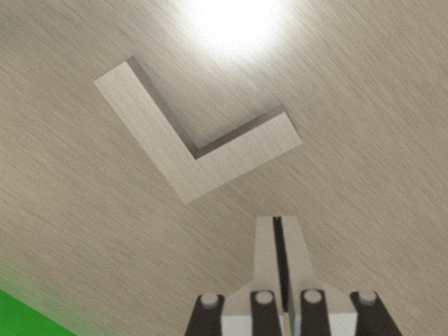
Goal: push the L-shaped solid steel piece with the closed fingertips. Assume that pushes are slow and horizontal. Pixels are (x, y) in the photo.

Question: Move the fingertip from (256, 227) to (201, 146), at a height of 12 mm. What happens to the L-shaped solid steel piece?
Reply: It slides along with almost no turn.
